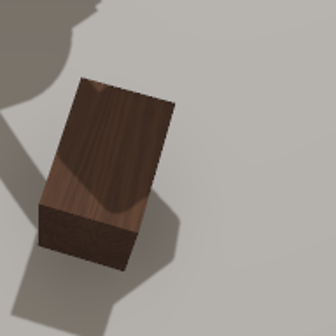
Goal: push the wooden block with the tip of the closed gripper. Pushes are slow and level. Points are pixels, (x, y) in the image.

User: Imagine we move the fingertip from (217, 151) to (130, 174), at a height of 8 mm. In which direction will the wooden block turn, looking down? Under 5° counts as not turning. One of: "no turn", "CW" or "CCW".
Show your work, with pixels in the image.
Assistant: In the image, it goes mostly left.
The center of mass is at (103, 178). Projected to the push's height, it's at (100, 194).
The push's line passes above the center of mass.
Pushing left, above the center of mass, turns it counterclockwise.
Answer: CCW
